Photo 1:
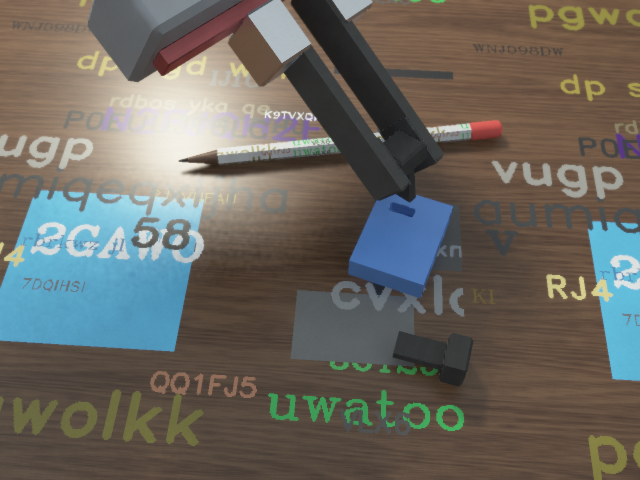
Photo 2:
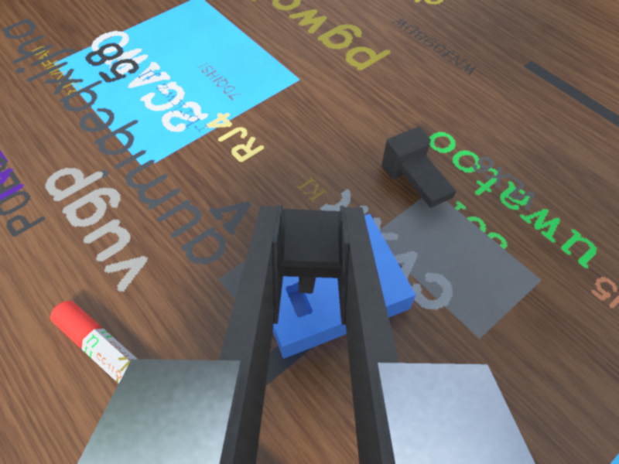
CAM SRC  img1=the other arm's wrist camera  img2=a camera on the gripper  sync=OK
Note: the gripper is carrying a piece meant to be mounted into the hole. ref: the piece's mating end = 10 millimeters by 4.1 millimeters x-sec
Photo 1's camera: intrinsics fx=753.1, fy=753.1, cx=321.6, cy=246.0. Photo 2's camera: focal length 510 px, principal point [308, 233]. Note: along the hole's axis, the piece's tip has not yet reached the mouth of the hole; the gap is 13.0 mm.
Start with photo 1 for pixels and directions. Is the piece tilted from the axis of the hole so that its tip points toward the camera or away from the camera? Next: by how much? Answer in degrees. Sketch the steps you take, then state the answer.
If it were straight, the piece would be seen about 39° from end-on
It's seen about 42° from end-on
Its top leans 42 - 39 = 3° away from the camera, so its tip points toward the camera
=> Toward, 3 deg

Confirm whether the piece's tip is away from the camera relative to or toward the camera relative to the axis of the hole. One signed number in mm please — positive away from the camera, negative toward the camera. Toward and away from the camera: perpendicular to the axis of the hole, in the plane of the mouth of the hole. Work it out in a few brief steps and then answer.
Photo 1: tip at [403, 194], hole at [402, 209]
Photo 2: tip at [306, 275], hole at [298, 299]
Let g be the gap along the axis, d the offset away from photo 1's camera, and s the offset to the right in photo 1
s ≈ -0.3 mm
In photo 1 it looks 6.1 mm out along the axis: 0.61 g + 0.79 d = 6.1
In photo 2 it looks 6.3 mm out along the axis: 0.42 g - 0.47 d + 0.78 s = 6.3
Solving: g = 13.0 mm, d = -2.3 mm
=> -2.3

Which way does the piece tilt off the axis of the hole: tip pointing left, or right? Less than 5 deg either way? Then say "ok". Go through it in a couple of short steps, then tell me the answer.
Tip at [403, 194]
20 mm back along its center line: [401, 159]
If it were straight, that would be at [408, 161]
The difference has a component of 7.8 px left
At about 2.62 px/mm, that's 7.8 / 2.62 = 3.0 mm
Its top leans asin(3.0 / 20) = 9° that way, so its tip points right
=> Right

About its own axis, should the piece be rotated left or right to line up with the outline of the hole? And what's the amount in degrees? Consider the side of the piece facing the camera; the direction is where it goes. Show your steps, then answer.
Across its tip, its midline runs from [394, 188] to [413, 199]
Matched to the hole, that would run from [392, 191] to [415, 196]
So it's rolled about 23° left
=> Right, 23 deg
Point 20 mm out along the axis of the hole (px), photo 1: [406, 178]
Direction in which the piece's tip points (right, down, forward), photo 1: [0.13, 0.61, 0.78]
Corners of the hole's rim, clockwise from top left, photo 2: [284, 286], [299, 281], [313, 312], [298, 318]
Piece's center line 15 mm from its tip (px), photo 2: [308, 256]
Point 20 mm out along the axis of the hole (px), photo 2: [297, 267]
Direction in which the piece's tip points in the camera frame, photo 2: [-0.05, 0.40, 0.92]
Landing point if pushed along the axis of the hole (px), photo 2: [306, 296]
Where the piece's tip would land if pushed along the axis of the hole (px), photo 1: [400, 213]

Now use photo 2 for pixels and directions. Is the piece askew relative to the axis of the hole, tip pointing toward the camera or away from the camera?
Away

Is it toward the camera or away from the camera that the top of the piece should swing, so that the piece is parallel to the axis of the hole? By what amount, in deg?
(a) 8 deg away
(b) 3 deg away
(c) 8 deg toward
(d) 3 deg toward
a

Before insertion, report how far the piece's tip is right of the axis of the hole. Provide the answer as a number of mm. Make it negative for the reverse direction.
2.1

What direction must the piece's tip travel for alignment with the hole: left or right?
Left
